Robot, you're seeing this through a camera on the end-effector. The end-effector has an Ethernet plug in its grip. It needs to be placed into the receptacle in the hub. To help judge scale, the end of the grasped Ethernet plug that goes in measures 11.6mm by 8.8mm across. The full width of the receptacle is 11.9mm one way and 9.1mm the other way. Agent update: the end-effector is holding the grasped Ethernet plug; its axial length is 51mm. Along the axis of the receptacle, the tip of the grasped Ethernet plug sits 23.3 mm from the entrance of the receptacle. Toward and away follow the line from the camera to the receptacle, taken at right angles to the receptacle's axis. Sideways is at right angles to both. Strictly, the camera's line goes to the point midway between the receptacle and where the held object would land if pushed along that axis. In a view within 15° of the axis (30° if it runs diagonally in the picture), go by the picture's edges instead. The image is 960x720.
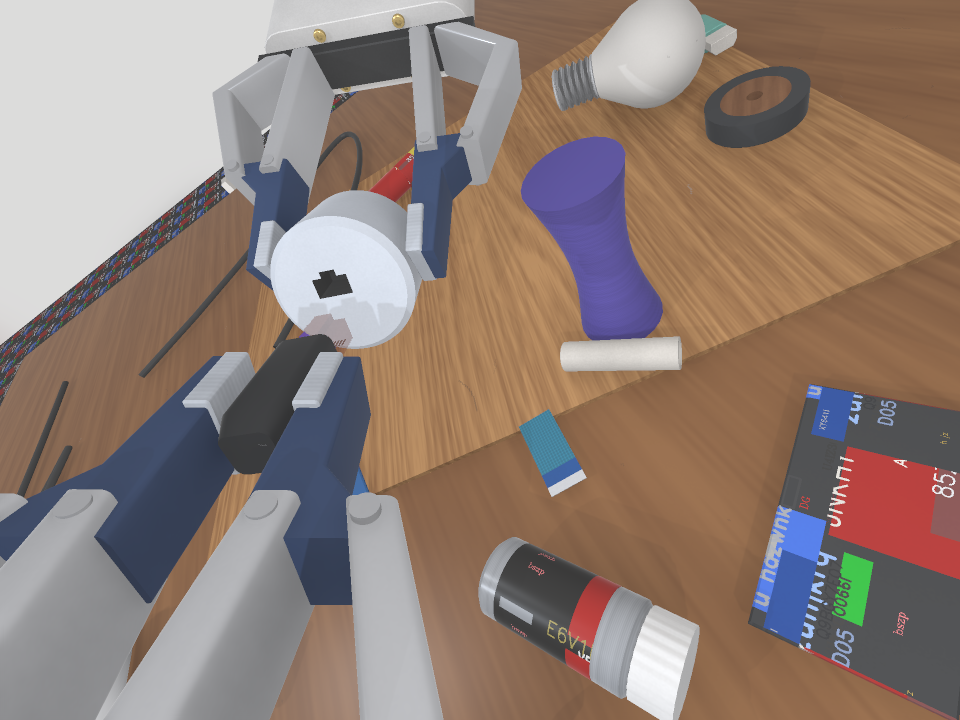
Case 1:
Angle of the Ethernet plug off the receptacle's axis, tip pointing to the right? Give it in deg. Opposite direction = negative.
1

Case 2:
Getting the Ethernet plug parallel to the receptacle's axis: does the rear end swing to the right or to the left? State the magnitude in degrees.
Right, 1°

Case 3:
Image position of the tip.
[330, 330]

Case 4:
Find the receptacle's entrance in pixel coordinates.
[332, 286]

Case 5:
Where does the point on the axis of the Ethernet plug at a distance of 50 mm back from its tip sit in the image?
[253, 452]

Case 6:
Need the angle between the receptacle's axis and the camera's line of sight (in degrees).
30°

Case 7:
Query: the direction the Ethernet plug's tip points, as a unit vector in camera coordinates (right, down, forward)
[0.03, -0.54, 0.84]

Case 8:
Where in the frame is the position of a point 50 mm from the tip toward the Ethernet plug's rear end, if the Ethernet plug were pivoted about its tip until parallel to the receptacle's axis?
[258, 455]

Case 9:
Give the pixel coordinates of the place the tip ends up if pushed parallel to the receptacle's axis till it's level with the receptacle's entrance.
[350, 296]

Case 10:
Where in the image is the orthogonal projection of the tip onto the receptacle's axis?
[309, 320]
